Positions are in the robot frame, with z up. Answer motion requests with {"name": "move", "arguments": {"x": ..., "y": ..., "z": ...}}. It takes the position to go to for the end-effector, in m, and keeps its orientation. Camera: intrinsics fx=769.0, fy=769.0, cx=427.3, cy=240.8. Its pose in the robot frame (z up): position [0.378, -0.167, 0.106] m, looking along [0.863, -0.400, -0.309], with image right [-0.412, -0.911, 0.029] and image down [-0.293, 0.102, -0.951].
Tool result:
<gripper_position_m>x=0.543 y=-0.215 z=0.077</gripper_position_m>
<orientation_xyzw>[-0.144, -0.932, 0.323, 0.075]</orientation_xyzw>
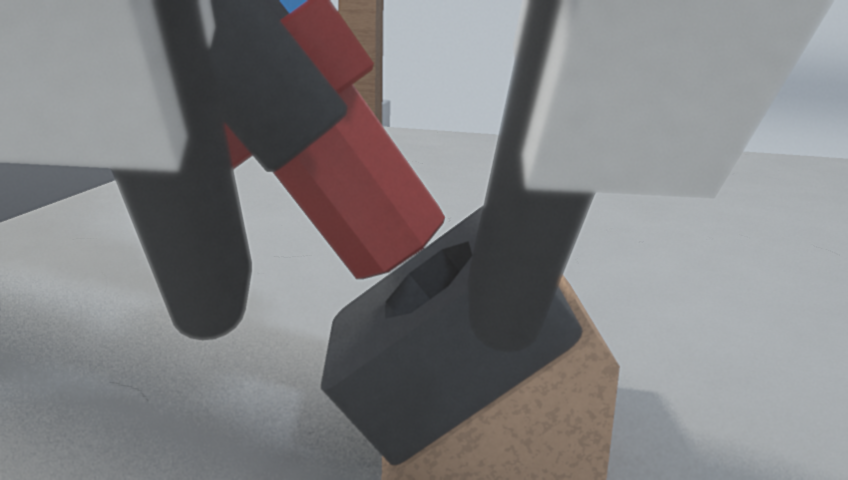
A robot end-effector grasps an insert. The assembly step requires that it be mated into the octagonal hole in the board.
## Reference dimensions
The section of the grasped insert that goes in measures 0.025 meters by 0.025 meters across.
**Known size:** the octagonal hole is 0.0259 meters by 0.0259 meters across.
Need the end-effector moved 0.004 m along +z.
{"name": "move", "arguments": {"x": 0.543, "y": -0.215, "z": 0.081}}

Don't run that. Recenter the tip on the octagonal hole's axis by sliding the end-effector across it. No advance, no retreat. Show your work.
Now at x=0.543 y=-0.215 z=0.077
Move by x=0.001 y=0.000 z=0.000
x: 0.543 + 0.001 = 0.544
y: -0.215 + 0.000 = -0.215
z: 0.077 + 0.000 = 0.077
Answer: {"name": "move", "arguments": {"x": 0.544, "y": -0.215, "z": 0.077}}
